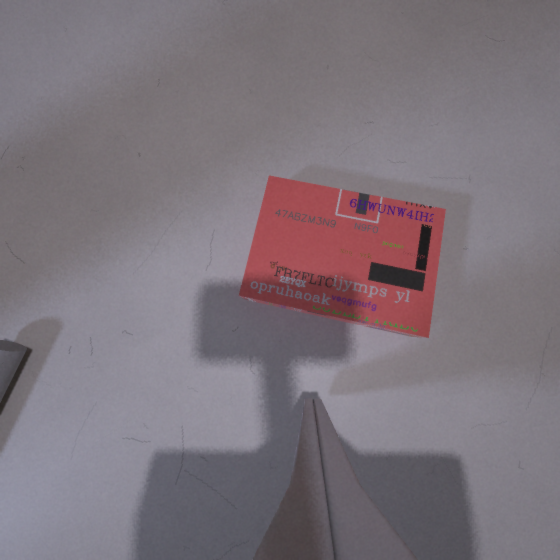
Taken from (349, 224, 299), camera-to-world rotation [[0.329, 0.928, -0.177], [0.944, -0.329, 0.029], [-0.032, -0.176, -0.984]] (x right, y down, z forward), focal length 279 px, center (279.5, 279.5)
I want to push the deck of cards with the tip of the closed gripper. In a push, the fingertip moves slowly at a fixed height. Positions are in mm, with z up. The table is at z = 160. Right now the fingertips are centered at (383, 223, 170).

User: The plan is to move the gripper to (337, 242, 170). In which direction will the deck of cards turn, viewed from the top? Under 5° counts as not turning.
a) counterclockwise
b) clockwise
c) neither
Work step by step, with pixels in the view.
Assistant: The push goes from (312, 405) to (316, 290).
In the view, it goes mostly up.
The center of mass is at (340, 256).
The push's line passes left of the center of mass.
Pushing up, left of the center of mass, turns it clockwise.
Answer: b

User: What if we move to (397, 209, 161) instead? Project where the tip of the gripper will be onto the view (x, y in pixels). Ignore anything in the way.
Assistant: (293, 441)
